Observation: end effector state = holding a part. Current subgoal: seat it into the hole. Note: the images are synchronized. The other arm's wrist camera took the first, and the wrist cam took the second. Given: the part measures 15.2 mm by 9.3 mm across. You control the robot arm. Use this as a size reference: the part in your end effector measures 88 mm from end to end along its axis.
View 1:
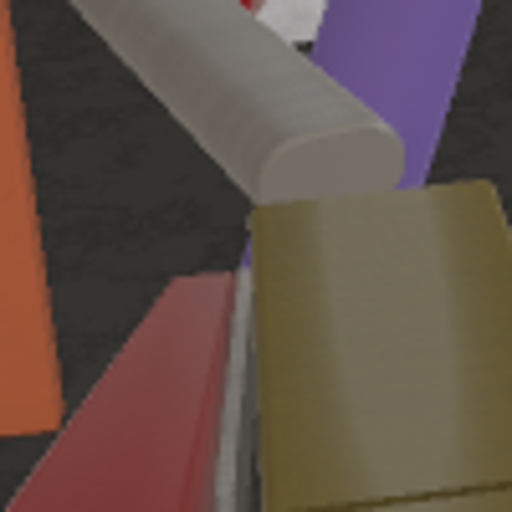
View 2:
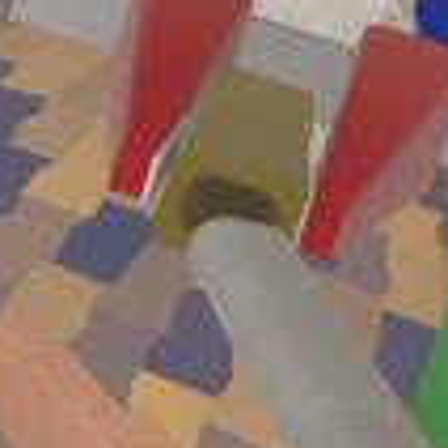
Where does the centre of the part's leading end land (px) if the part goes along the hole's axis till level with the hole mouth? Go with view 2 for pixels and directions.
[246, 213]
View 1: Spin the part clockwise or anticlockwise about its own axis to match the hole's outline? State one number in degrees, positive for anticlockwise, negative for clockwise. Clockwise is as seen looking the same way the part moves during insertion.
0
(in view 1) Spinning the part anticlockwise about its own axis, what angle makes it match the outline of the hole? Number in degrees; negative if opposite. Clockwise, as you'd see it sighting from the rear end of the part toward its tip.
0
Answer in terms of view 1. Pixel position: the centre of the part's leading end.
[335, 175]
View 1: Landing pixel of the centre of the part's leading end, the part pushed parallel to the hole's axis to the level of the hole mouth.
[348, 262]
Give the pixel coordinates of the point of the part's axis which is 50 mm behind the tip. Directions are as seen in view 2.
[348, 432]
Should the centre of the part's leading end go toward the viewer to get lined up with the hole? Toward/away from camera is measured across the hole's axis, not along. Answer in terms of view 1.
no
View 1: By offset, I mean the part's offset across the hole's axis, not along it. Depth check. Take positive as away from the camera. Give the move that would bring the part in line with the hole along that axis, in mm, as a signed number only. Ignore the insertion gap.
+2
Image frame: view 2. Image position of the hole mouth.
[228, 216]
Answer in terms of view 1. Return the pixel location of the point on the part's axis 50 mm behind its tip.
[177, 27]
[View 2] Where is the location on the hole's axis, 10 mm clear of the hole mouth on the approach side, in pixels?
[223, 236]
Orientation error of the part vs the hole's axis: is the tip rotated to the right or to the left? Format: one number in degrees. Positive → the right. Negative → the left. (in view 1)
18
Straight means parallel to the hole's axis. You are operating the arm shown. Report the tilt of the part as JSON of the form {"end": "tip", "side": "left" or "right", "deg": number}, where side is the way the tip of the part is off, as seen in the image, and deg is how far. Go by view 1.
{"end": "tip", "side": "right", "deg": 18}
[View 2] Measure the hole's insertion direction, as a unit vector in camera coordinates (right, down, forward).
[-0.09, -0.17, 0.98]
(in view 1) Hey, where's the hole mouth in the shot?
[377, 273]
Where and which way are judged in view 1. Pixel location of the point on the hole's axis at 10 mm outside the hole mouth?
[367, 222]
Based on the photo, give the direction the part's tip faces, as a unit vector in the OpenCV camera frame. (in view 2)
[-0.38, -0.27, 0.89]
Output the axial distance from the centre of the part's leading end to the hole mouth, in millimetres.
18 mm
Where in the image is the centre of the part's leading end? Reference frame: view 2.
[239, 250]
